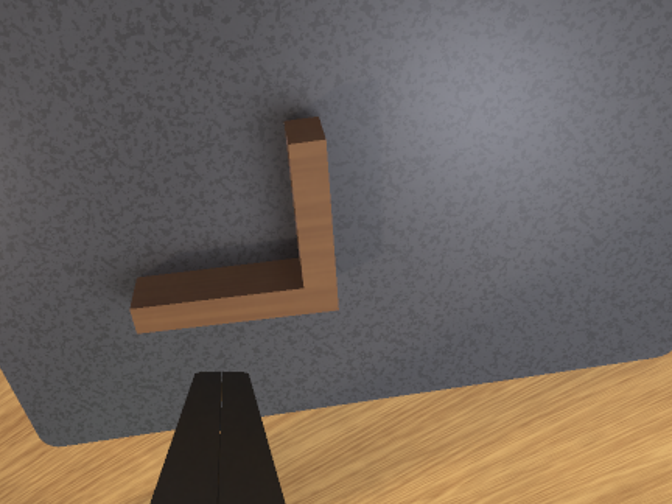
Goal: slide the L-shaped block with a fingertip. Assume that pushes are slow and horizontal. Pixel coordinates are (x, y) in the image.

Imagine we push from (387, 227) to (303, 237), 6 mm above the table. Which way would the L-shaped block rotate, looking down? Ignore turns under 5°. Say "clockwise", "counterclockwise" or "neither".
neither
